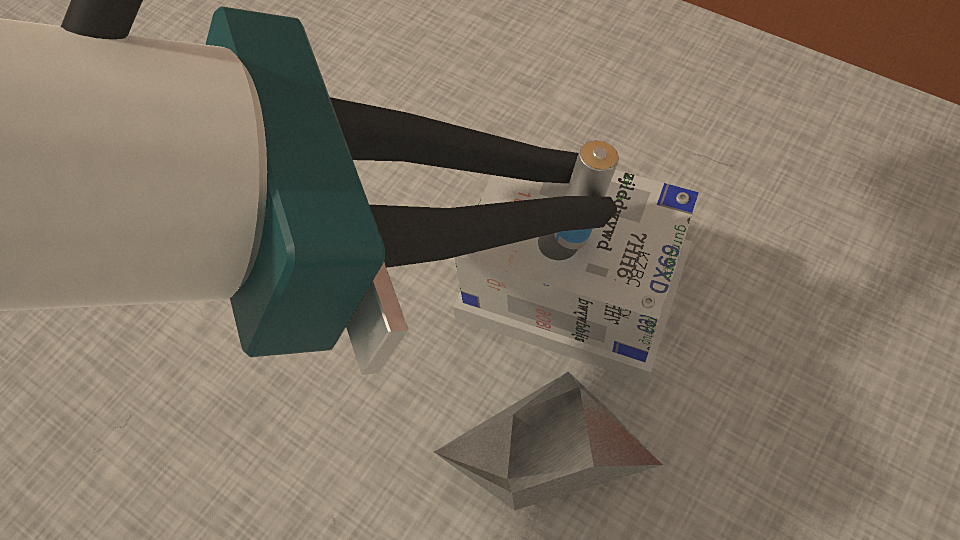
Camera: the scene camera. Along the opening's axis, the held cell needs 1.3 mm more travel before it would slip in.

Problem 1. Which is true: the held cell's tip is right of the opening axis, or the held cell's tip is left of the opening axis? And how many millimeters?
Right, 5.0 mm

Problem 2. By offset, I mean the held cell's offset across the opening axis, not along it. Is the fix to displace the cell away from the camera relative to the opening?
No

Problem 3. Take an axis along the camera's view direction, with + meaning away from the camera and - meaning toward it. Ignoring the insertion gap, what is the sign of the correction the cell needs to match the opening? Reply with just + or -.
-

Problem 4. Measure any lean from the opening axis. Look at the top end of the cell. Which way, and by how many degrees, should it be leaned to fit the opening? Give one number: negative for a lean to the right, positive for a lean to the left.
+9°

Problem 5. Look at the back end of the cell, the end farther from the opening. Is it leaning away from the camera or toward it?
Away

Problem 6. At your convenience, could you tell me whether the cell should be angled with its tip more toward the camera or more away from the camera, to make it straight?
Away
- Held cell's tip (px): (571, 235)
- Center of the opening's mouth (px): (558, 242)
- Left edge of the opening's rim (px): (538, 241)
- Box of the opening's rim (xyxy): [538, 225, 579, 260]
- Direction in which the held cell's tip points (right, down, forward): [-0.10, 0.53, 0.84]
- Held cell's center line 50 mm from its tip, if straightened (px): (576, 159)
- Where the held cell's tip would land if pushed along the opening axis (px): (571, 236)
